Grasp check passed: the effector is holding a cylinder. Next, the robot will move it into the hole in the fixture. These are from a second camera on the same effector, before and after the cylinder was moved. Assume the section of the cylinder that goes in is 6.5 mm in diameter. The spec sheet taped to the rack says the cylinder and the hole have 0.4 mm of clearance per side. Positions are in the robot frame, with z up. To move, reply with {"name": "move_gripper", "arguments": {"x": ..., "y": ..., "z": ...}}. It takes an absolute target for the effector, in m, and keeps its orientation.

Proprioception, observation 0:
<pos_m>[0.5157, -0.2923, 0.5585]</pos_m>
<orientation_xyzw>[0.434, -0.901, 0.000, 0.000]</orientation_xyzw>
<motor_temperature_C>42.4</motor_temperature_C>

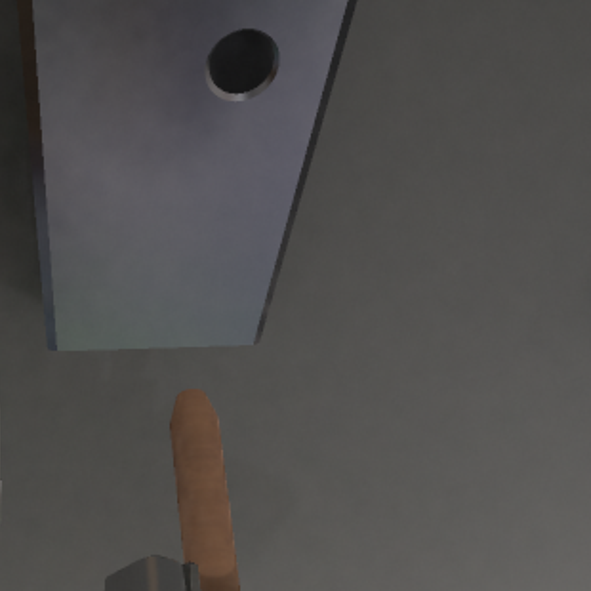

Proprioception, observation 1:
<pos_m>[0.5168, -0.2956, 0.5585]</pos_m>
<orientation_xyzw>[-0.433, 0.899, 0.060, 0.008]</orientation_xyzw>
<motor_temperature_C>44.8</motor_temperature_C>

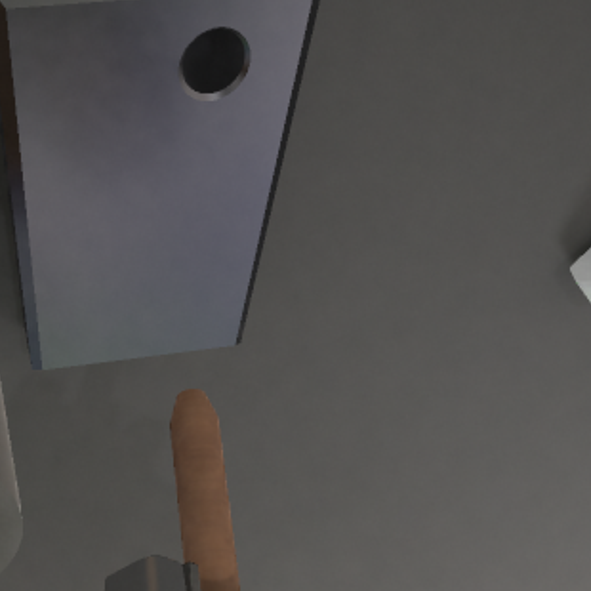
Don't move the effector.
{"name": "move_gripper", "arguments": {"x": 0.5168, "y": -0.2956, "z": 0.5585}}
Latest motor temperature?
44.8 C
